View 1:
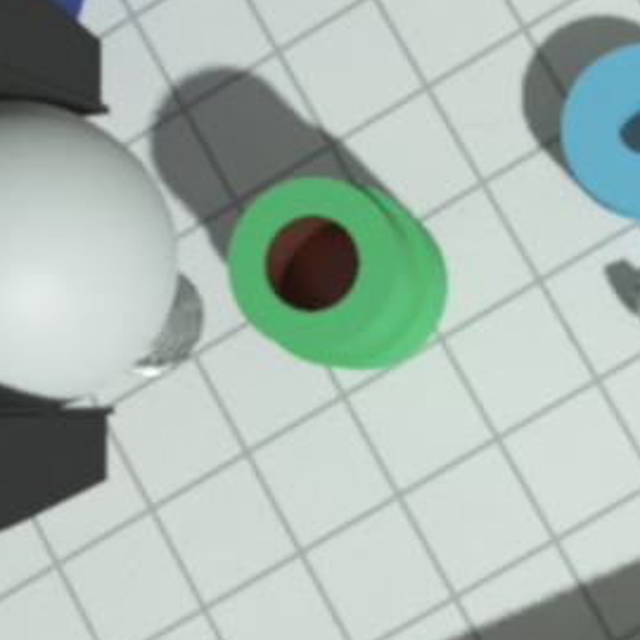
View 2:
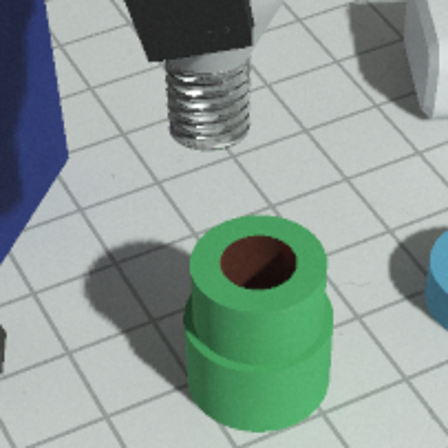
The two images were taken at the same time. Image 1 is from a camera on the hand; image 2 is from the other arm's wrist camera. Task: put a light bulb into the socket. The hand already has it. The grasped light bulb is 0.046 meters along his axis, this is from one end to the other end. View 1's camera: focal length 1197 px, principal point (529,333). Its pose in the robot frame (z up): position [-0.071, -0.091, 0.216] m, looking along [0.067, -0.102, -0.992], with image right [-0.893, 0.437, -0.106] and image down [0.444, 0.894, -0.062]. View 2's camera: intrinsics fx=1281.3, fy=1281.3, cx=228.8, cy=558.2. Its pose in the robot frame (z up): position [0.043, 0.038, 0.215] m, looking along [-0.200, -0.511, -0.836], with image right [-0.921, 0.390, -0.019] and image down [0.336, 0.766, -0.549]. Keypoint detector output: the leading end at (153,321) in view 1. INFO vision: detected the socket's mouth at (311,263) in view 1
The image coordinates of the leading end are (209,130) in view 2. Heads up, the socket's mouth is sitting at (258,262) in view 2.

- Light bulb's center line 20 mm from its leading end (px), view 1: (75,284)
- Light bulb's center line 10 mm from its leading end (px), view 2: (207,73)
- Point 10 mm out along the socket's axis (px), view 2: (258,223)
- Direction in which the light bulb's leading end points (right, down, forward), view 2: [0.02, 0.65, 0.76]
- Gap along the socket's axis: 41.0 mm
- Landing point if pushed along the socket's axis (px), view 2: (216,305)
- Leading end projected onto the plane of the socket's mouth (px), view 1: (262,340)
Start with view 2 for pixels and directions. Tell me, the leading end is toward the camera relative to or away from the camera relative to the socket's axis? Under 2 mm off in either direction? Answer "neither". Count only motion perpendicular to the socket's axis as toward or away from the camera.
Toward
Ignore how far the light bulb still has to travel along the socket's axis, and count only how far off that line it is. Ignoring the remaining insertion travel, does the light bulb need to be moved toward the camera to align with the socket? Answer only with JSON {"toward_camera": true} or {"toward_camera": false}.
{"toward_camera": false}
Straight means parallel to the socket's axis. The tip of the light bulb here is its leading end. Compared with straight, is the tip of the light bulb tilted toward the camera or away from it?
The tip is tilted 7° toward the camera.
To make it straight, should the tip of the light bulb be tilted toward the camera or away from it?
The tip should be tilted 7° away from the camera.
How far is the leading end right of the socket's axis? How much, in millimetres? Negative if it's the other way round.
-8.4
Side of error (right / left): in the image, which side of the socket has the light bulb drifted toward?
Left
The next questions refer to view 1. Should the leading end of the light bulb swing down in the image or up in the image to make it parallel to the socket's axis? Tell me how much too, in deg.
7° up
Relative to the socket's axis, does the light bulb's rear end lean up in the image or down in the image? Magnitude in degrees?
7° up
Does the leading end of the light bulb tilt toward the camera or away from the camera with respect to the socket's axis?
Toward
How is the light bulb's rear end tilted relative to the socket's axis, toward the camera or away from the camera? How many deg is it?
2° away
